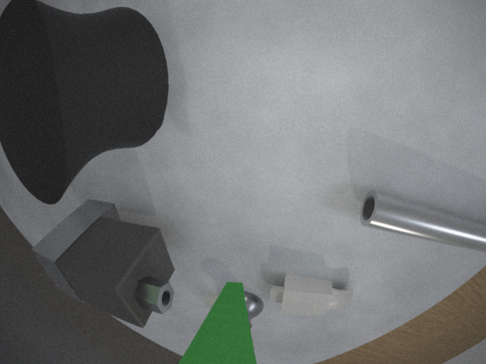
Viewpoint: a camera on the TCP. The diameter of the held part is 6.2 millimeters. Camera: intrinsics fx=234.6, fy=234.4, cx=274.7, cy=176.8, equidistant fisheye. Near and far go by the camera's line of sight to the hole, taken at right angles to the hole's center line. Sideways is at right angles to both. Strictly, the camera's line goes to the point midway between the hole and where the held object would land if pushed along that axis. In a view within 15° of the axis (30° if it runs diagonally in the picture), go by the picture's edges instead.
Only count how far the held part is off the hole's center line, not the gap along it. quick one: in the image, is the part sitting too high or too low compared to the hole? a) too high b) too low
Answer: a
